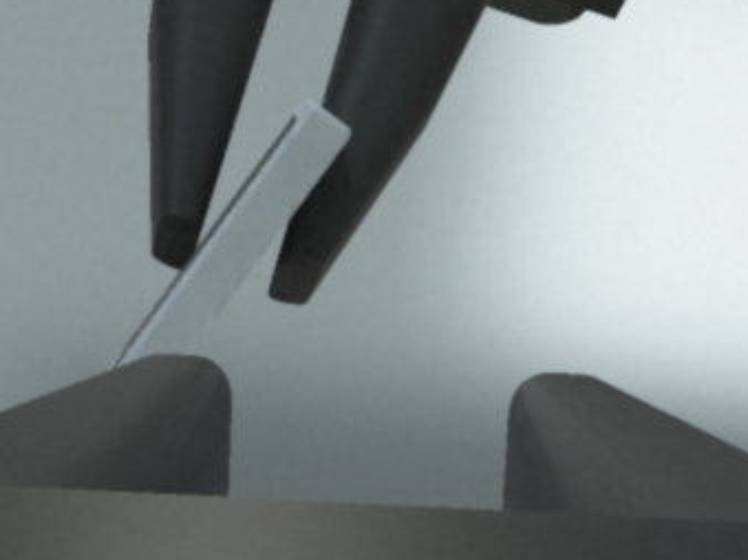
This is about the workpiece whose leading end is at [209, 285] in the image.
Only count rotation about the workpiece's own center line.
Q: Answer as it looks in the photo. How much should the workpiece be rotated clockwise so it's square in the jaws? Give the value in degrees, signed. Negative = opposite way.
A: -19

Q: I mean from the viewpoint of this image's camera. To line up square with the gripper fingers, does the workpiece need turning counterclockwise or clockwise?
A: Counterclockwise

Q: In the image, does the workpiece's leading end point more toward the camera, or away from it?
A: Toward

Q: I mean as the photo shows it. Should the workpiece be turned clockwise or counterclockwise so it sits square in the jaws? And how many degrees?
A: 19 deg counterclockwise
